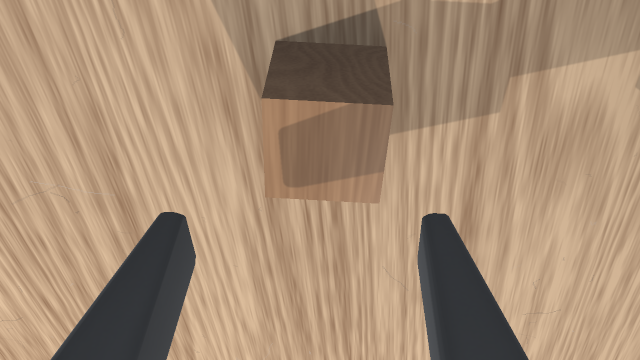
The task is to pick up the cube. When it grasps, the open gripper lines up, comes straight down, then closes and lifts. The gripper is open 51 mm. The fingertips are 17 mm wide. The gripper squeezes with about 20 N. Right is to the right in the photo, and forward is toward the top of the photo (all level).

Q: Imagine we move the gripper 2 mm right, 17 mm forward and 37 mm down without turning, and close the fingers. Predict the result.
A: It's held firmly, and lifts cleanly.

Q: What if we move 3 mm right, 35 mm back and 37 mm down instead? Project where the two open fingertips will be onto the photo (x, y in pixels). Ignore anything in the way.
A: (242, 229) and (403, 230)

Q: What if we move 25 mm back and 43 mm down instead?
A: (233, 193) and (395, 194)
